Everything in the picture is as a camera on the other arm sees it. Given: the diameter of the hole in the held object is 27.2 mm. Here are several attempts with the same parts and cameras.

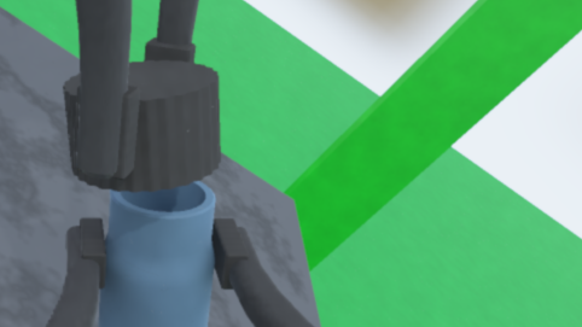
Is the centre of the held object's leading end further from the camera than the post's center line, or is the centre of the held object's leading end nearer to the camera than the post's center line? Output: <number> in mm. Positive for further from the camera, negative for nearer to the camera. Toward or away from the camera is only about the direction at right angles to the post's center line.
-18.7
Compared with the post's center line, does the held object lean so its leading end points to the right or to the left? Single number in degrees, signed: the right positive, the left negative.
7
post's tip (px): [162, 192]

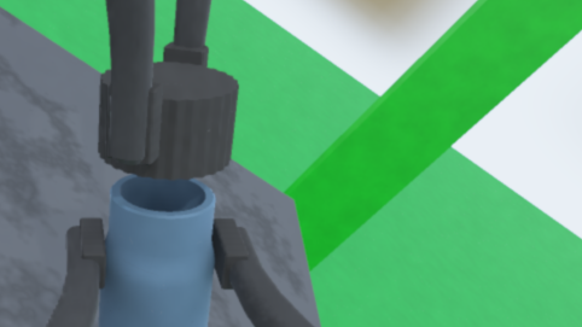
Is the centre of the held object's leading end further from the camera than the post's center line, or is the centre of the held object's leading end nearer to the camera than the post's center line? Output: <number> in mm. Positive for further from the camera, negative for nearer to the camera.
0.1
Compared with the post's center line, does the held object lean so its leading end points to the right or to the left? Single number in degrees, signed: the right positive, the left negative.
0
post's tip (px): [162, 192]

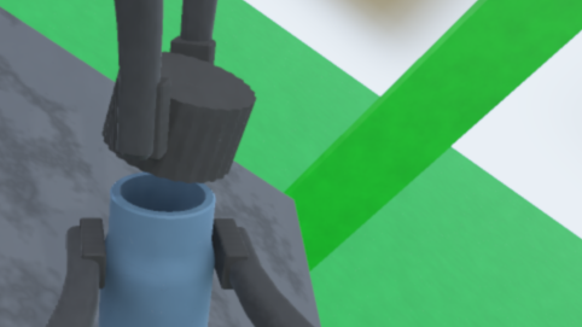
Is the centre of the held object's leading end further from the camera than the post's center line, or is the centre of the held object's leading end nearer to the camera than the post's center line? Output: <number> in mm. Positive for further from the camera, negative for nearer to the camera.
0.0
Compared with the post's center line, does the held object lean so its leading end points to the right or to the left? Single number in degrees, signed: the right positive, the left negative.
-12
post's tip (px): [162, 192]

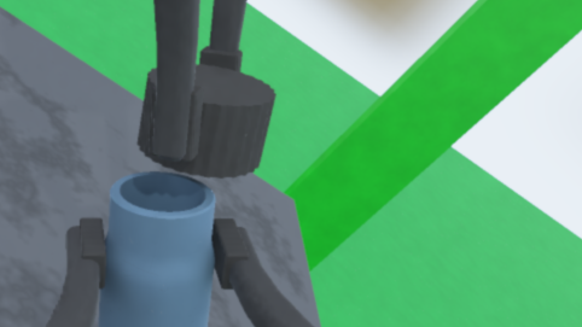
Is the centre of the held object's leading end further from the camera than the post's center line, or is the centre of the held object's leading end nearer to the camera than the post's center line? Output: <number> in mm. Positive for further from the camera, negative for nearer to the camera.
13.6
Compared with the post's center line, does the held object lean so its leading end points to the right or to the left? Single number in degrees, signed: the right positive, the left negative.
-5
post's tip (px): [162, 192]

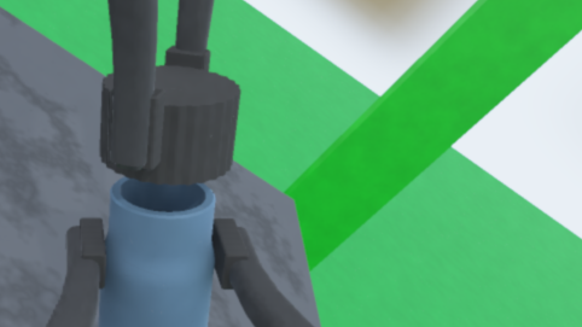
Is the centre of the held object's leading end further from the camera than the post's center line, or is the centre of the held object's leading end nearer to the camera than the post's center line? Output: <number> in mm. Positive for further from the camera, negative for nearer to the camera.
0.0
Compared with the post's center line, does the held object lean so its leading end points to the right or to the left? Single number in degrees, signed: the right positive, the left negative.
0
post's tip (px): [162, 192]

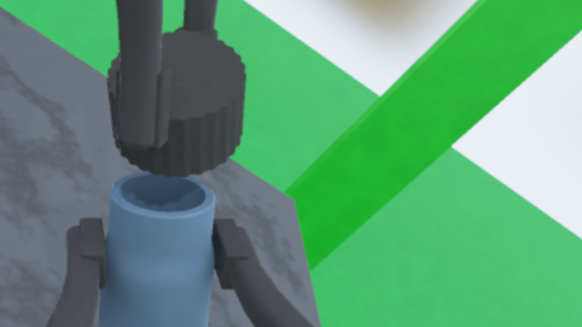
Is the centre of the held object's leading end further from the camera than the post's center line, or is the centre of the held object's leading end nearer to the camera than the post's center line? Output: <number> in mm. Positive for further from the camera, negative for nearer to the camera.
7.9
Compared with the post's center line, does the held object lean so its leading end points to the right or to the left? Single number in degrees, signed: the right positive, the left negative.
5
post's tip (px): [162, 192]

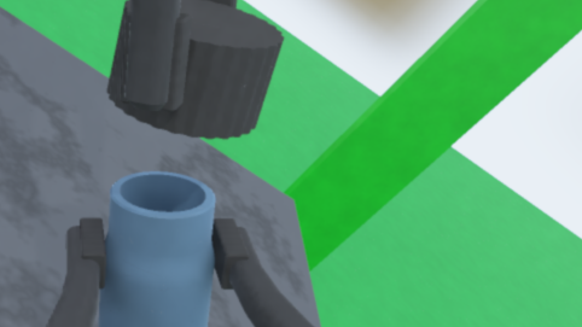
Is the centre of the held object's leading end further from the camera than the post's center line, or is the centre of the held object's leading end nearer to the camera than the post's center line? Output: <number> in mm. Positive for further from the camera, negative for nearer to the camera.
-16.9
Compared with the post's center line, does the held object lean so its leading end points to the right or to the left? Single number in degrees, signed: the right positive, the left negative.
-9
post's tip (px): [162, 192]

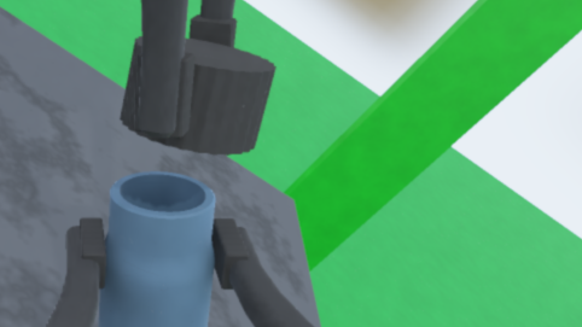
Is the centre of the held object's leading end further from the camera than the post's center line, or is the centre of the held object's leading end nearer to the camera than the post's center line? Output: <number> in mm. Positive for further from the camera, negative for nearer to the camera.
-2.7
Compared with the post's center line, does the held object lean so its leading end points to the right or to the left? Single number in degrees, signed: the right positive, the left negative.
-7
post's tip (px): [162, 192]
